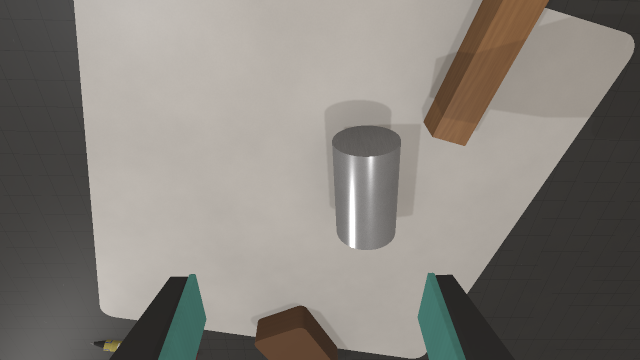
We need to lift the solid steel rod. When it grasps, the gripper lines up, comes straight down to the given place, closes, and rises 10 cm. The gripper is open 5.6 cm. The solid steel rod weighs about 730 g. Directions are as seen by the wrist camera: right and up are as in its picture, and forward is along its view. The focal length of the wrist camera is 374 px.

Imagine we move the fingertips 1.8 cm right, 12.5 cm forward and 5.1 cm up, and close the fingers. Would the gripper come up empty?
Yes
